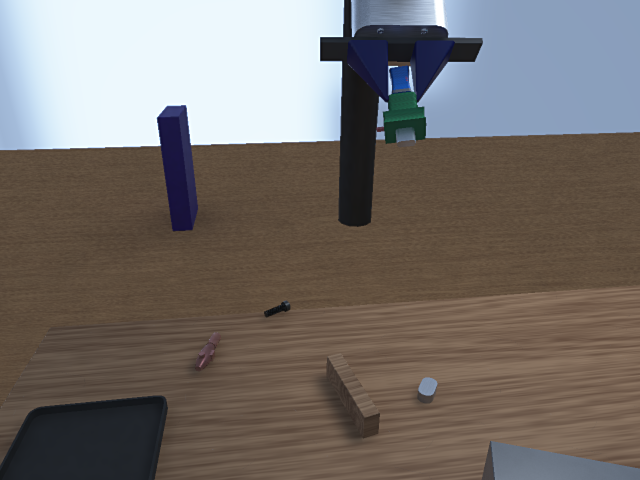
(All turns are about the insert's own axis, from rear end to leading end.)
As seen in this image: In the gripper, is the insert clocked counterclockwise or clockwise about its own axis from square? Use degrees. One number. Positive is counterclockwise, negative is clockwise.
10.5
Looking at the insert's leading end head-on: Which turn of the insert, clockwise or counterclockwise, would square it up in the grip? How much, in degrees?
Clockwise, 10.5°
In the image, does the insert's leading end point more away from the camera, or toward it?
Toward
